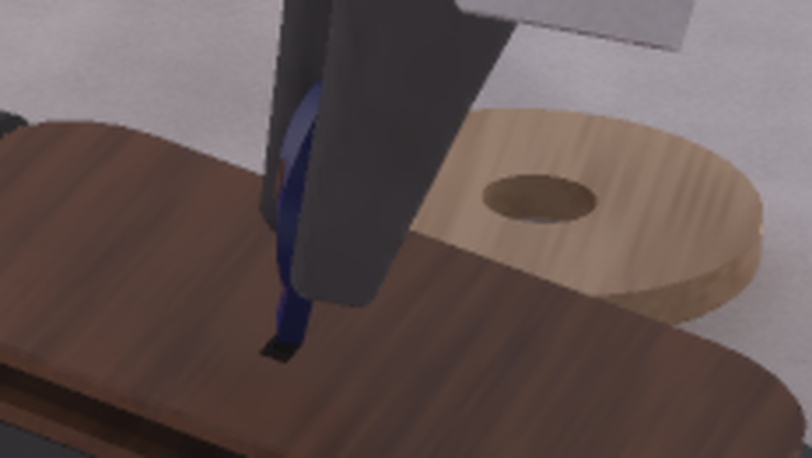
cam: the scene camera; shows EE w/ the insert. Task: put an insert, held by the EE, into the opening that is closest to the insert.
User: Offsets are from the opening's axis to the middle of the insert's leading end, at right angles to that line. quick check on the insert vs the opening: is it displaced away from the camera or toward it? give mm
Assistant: toward the camera, 3 mm

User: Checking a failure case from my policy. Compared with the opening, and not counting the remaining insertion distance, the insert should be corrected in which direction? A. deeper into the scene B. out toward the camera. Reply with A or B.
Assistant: A

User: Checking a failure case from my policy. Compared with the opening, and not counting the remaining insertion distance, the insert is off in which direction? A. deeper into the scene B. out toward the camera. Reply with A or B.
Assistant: B
